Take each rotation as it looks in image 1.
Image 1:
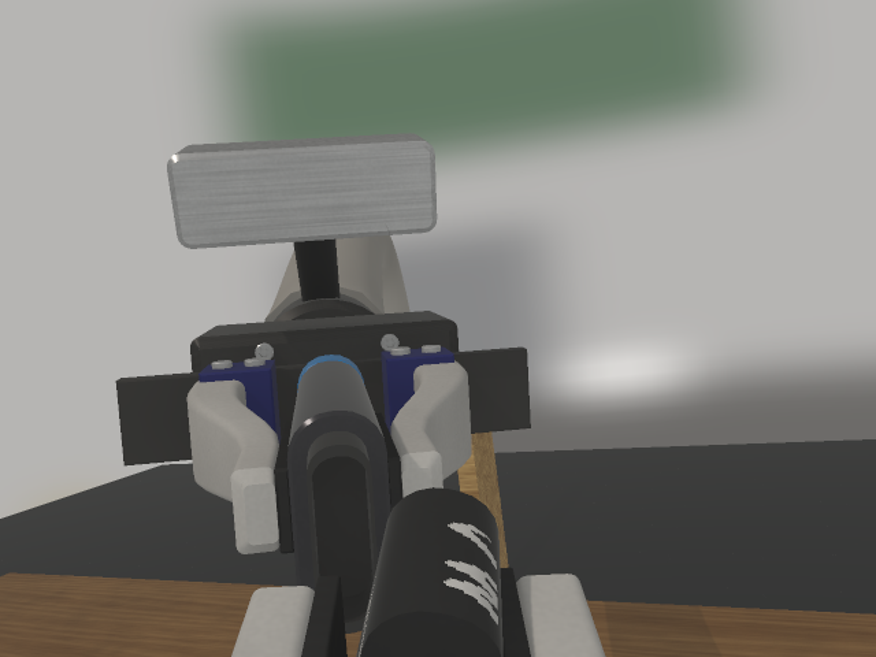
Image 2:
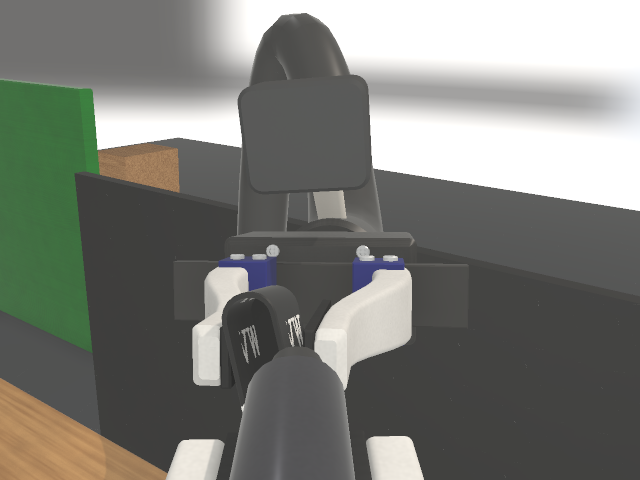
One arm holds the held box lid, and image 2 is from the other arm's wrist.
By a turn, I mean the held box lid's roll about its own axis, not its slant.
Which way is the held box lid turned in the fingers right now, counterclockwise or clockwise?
clockwise
